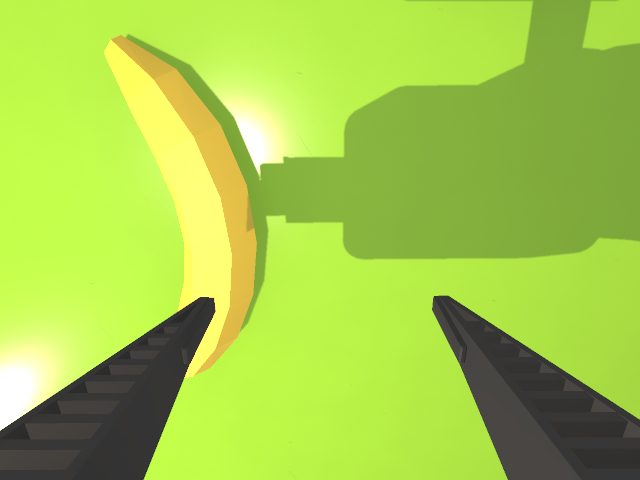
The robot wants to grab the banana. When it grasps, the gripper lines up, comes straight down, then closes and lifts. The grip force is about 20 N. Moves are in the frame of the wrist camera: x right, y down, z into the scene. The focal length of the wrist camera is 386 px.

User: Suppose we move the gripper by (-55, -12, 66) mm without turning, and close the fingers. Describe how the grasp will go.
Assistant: It's held firmly, and lifts cleanly.

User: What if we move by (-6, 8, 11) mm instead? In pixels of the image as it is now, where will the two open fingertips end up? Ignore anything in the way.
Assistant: (206, 321) and (404, 320)

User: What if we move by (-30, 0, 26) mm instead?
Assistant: (154, 292) and (331, 291)
